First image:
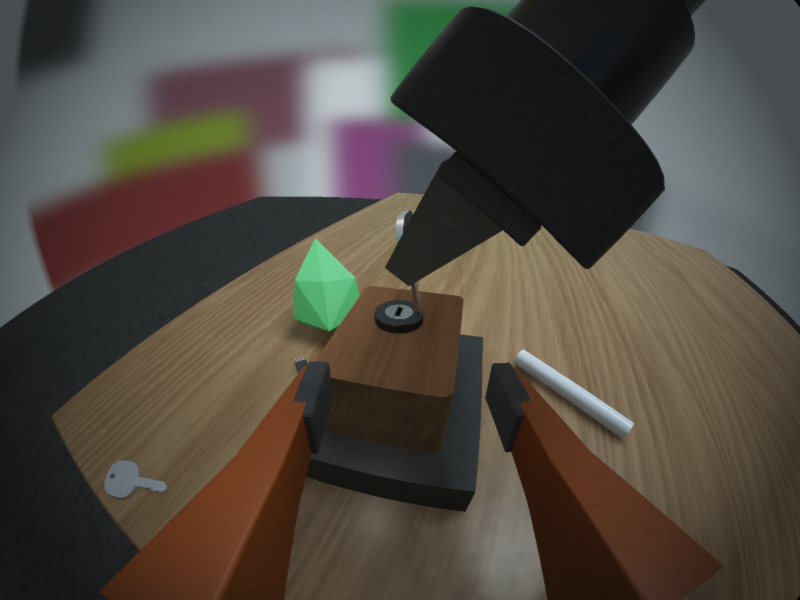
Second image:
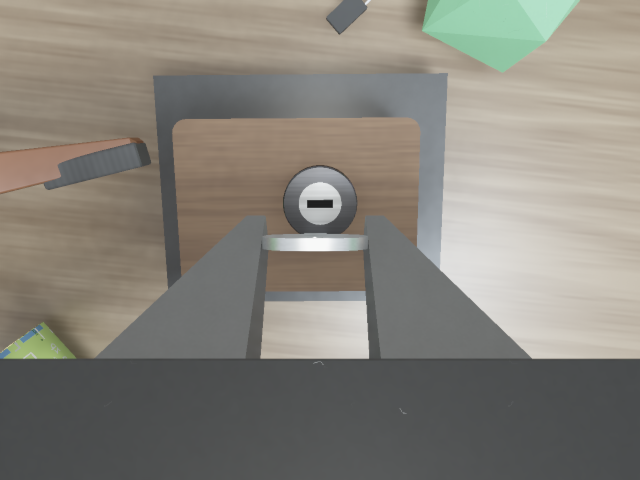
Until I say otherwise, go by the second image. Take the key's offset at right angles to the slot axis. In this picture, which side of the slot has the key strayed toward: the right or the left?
It has strayed toward the left.
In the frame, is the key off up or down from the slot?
down
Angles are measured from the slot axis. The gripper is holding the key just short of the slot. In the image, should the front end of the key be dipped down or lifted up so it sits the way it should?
up
